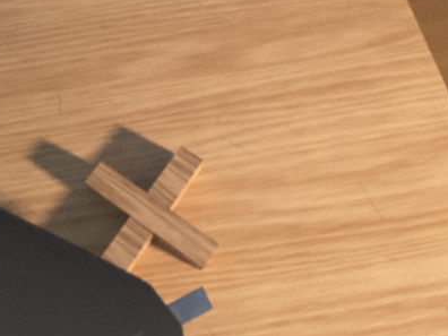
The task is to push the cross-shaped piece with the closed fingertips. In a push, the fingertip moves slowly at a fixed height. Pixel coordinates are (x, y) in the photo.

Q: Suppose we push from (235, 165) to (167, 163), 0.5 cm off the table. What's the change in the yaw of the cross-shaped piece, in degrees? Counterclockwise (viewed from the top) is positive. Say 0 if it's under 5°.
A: 31
